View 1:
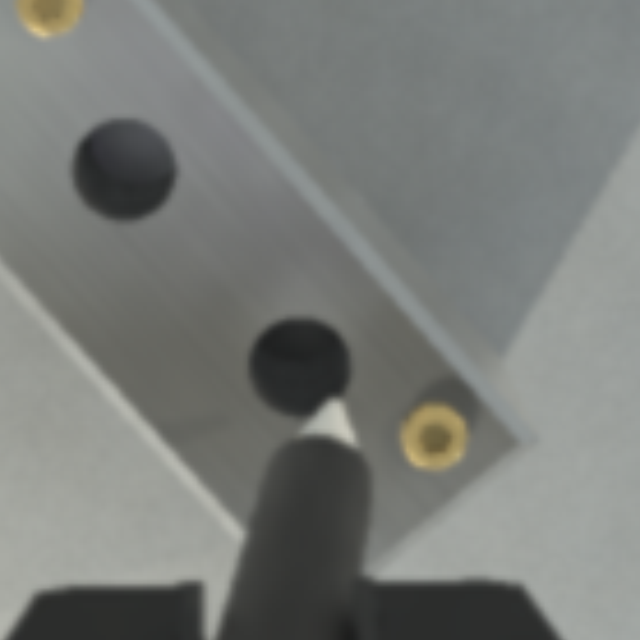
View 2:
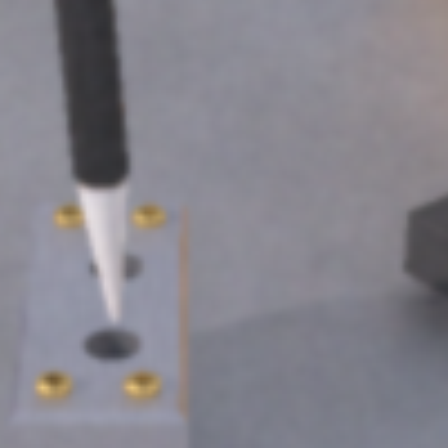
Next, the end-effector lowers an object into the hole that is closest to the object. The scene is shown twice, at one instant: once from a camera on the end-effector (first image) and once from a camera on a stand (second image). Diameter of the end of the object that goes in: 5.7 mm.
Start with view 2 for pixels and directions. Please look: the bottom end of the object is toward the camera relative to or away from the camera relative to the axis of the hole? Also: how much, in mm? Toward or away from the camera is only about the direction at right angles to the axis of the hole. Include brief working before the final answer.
View 2: tip at (115, 317), hole at (112, 344)
View 1: tip at (334, 408), hole at (299, 367)
Let g be the gap along the axis, d the offset away from view 2's camera, and s the offset to the right in view 2
s ≈ 0.5 mm
In view 2 it looks 3.2 mm out along the axis: 0.84 g + 0.54 d = 3.2
In view 1 it looks 2.9 mm out along the axis: 0.22 g - 0.75 d - 0.62 s = 2.9
Solving: g = 5.5 mm, d = -2.7 mm
Answer: toward, 2.7 mm

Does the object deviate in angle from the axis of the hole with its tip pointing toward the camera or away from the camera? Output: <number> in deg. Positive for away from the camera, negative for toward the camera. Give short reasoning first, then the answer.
If it were straight, the object would be seen about 58° from end-on
It's seen about 61° from end-on
Its rear end leans 61 - 58 = 3° away from the camera, so its tip points toward the camera
Answer: -3

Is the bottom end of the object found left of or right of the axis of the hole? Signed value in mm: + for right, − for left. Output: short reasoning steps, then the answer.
Tip at (115, 317), hole at (112, 344)
Gap along the axis ≈ 5.5 mm
Pushed straight in, it lands at (116, 356)
Its miss has a component of 4.3 px right
Scale that way ≈ 8.38 px/mm
Offset = 4.3 / 8.38 = 0.5 mm
Answer: 0.5
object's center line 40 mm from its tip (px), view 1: (292, 609)
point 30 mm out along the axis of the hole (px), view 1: (308, 486)
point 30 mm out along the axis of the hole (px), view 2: (106, 117)
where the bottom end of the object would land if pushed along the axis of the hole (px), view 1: (331, 389)
